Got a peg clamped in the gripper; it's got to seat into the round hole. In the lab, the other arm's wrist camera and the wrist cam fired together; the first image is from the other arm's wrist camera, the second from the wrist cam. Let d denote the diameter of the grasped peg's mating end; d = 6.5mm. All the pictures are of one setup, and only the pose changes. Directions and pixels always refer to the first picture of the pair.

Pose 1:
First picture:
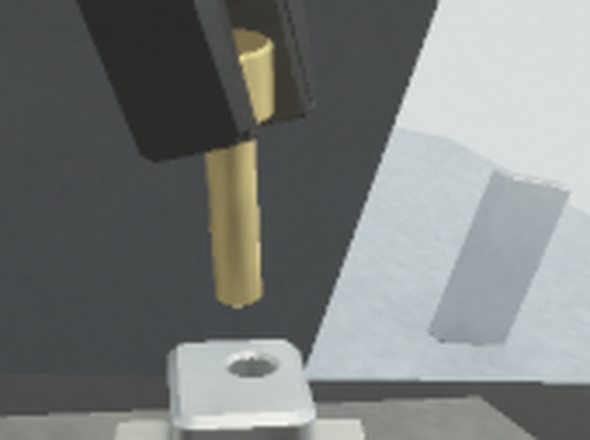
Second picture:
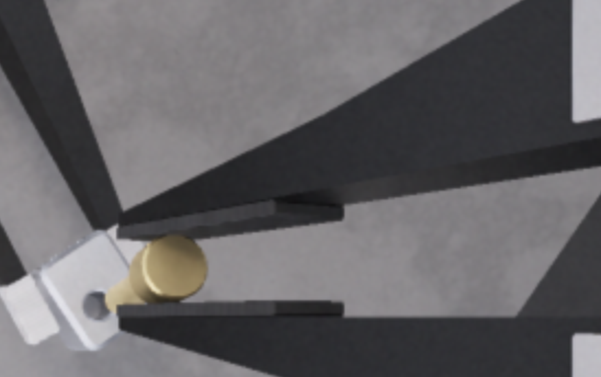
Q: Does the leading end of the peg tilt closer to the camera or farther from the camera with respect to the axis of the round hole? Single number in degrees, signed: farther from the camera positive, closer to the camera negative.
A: 5
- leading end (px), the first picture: x=238, y=295
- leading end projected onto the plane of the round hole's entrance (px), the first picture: x=239, y=363

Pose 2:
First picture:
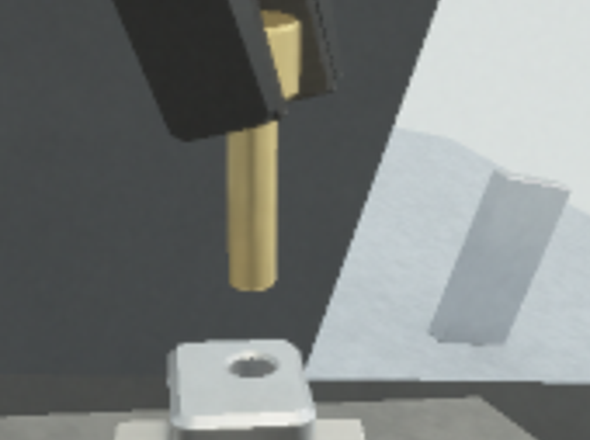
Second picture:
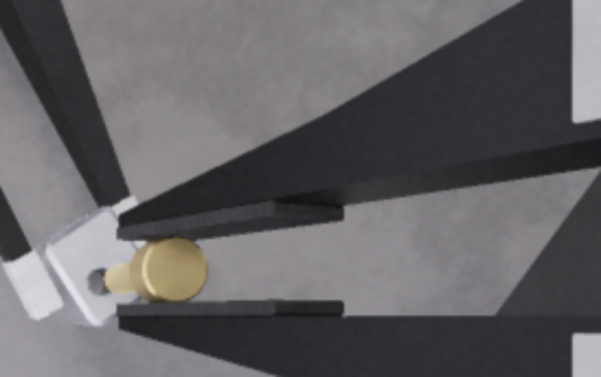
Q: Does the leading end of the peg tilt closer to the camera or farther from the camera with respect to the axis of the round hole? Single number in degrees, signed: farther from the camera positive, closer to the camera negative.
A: 0
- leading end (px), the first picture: x=251, y=282
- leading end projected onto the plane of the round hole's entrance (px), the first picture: x=251, y=364

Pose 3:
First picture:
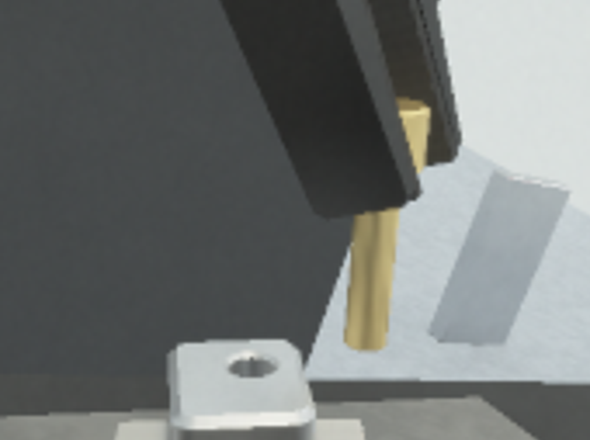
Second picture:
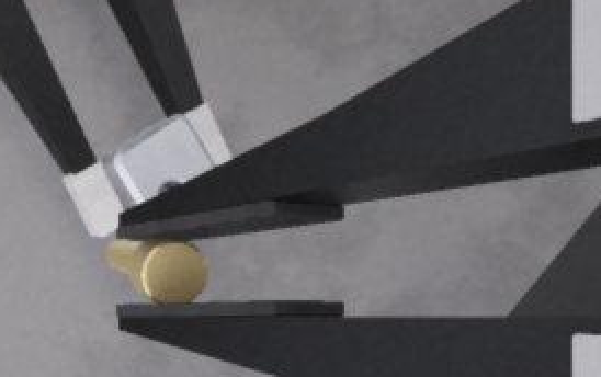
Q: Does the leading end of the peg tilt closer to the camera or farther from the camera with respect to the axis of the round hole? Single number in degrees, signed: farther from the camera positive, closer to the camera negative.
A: -5
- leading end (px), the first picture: x=364, y=344
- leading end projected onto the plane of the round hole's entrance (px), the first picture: x=364, y=346

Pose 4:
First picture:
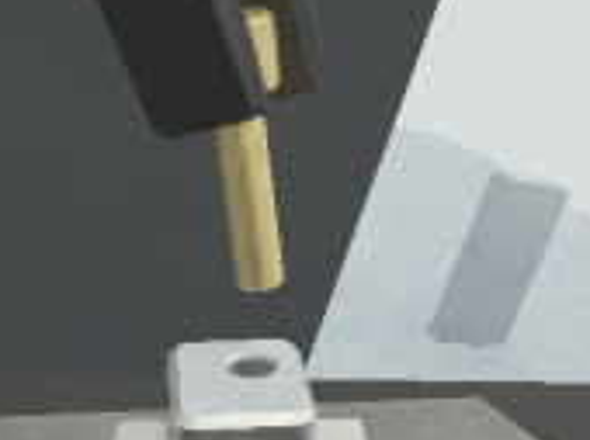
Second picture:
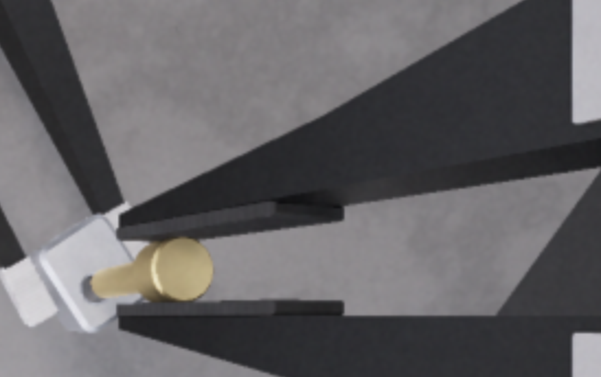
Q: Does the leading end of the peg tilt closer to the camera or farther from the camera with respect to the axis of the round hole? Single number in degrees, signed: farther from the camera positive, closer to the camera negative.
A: -2
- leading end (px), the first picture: x=260, y=283
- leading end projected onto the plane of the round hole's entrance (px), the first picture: x=260, y=368

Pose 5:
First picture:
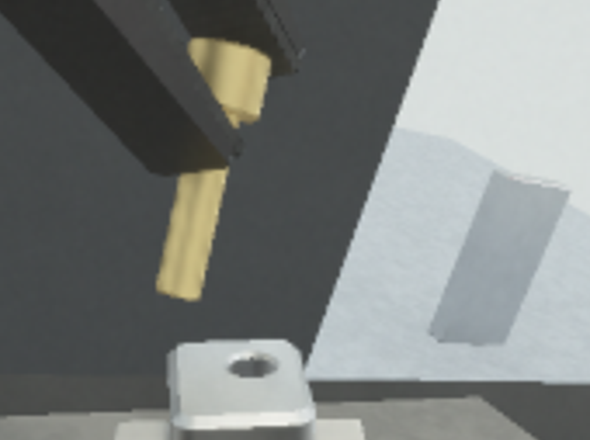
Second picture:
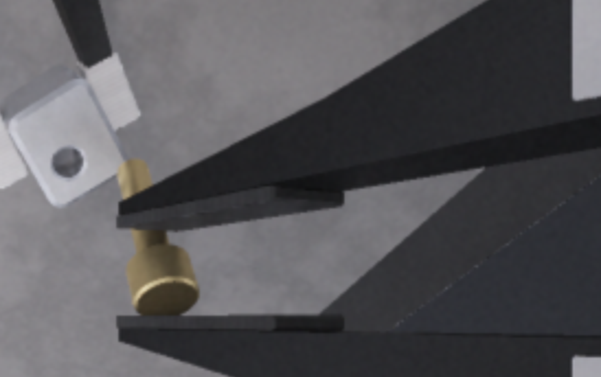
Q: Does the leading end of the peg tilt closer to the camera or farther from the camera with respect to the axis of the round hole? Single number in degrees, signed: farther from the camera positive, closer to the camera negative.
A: -23
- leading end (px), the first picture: x=177, y=295
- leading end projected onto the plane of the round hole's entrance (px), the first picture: x=178, y=350

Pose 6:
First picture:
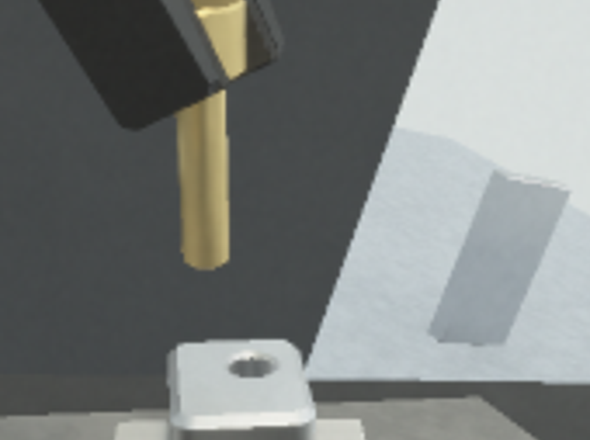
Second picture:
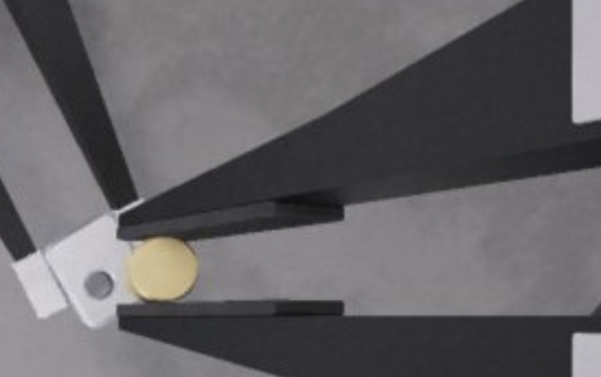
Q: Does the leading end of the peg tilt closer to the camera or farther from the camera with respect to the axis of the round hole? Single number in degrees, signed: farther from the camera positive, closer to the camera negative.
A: 3
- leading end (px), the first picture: x=206, y=259
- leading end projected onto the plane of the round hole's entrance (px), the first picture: x=208, y=355
